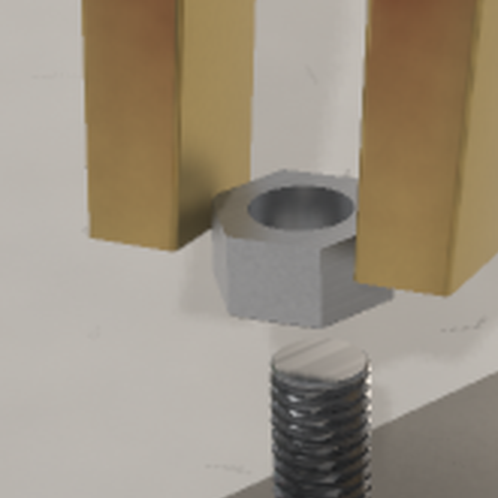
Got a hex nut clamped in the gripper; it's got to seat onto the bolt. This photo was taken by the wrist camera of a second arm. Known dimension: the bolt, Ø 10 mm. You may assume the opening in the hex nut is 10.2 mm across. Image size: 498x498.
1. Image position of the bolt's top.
(319, 360)
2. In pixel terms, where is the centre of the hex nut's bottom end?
(302, 287)
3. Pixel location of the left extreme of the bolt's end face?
(270, 361)
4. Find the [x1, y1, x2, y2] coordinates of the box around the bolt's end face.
[270, 337, 369, 384]
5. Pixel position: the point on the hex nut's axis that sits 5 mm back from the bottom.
(301, 241)
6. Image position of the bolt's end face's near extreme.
(320, 384)
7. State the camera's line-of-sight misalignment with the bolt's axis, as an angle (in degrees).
61 degrees
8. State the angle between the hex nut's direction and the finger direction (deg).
9 degrees
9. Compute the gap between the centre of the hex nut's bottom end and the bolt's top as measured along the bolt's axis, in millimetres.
6 mm
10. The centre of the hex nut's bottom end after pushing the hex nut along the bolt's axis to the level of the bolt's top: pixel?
(303, 345)
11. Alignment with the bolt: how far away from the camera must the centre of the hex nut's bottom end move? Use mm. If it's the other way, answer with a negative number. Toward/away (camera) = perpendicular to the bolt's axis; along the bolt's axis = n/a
-3
